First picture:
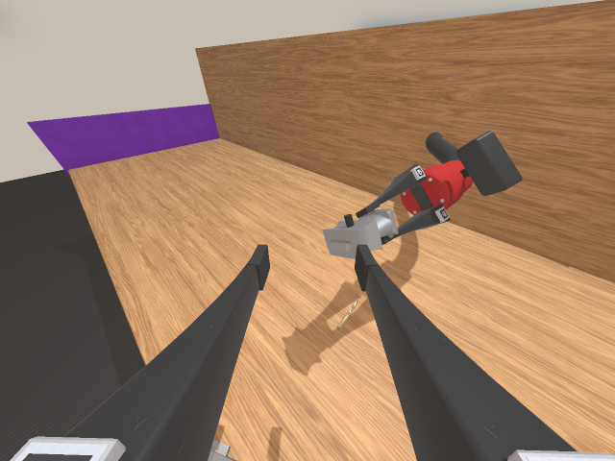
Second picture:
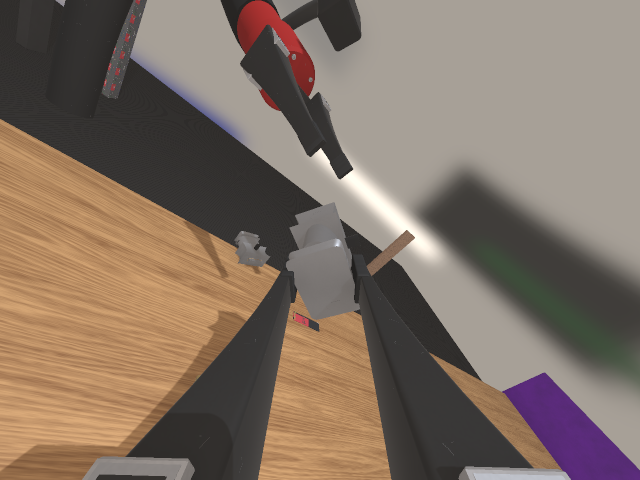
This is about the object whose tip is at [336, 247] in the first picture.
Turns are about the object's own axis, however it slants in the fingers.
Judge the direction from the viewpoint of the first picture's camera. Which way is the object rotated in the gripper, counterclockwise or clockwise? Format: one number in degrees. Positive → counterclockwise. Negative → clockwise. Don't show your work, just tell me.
-19

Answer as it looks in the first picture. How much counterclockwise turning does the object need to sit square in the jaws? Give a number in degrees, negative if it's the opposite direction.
19

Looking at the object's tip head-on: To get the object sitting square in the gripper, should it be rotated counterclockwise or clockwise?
Counterclockwise

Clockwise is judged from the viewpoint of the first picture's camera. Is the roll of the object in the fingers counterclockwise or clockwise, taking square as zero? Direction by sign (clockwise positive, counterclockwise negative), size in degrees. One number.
19
